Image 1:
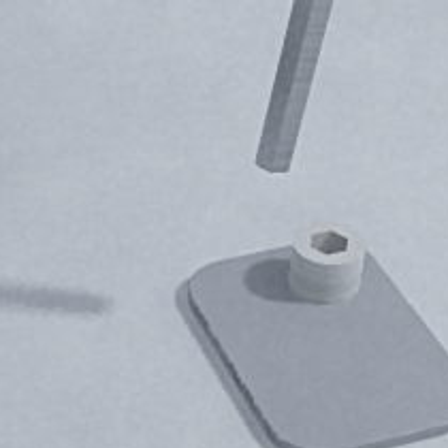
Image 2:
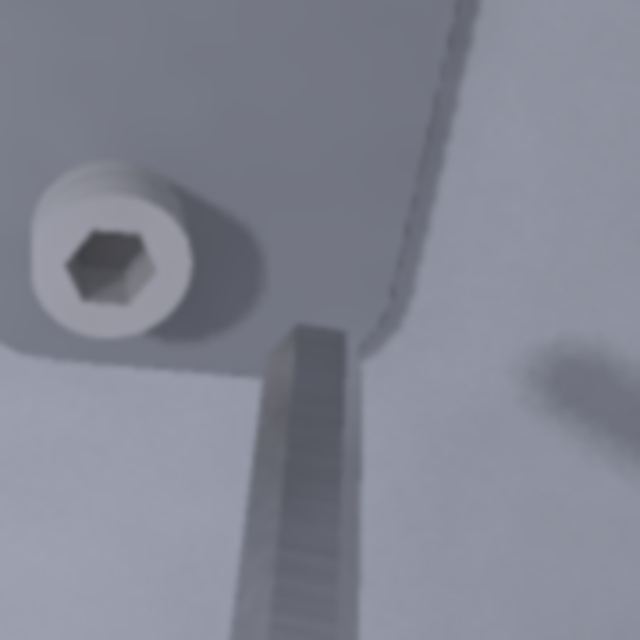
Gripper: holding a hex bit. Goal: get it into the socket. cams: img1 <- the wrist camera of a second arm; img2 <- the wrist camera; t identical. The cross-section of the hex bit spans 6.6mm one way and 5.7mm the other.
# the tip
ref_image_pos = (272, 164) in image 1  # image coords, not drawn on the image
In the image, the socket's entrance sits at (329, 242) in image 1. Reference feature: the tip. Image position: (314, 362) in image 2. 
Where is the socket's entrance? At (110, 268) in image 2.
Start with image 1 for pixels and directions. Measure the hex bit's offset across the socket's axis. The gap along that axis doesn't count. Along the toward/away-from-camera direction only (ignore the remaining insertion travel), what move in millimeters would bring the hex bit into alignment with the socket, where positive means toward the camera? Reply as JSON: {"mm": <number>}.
{"mm": -7.8}
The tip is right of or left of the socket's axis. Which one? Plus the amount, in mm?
10.9 mm left
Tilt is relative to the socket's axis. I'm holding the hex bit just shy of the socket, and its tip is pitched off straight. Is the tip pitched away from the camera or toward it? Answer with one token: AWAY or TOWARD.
TOWARD
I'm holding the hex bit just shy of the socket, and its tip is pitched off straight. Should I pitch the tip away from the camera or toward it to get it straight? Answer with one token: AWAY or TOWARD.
AWAY
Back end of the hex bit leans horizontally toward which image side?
Right
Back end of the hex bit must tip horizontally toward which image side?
Left
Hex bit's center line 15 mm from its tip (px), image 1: (293, 80)
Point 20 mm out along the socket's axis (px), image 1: (342, 143)
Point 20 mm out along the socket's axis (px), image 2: (119, 368)
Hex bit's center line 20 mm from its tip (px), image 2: (305, 480)
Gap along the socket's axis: 19.9 mm
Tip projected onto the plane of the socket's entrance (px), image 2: (284, 260)
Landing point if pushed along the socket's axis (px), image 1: (263, 263)
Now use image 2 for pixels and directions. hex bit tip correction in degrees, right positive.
-8
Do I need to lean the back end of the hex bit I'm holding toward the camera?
No.
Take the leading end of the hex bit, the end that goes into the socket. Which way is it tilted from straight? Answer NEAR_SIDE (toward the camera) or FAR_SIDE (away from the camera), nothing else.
FAR_SIDE
